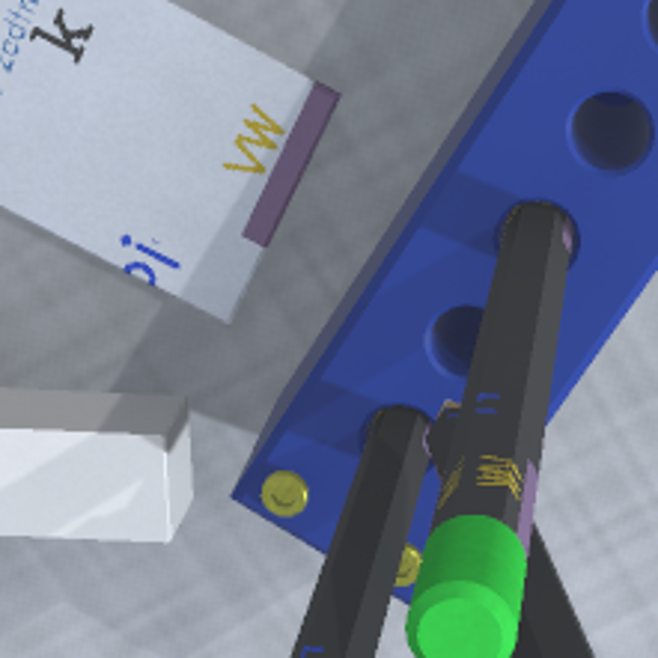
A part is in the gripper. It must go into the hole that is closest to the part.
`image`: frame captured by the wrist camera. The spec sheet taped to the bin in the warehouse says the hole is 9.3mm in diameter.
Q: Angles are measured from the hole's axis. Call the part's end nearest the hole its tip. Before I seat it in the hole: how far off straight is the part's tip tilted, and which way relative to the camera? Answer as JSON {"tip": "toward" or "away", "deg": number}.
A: {"tip": "away", "deg": 4}
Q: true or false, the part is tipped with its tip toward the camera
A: false
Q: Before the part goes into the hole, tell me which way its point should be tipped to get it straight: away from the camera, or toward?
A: Toward
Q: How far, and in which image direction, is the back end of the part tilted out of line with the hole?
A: 12° to the right
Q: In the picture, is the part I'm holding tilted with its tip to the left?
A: Yes
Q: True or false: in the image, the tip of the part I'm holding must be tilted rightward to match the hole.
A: True
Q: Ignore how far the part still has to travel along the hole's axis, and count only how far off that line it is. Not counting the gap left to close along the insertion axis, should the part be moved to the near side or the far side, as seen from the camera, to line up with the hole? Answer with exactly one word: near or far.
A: near
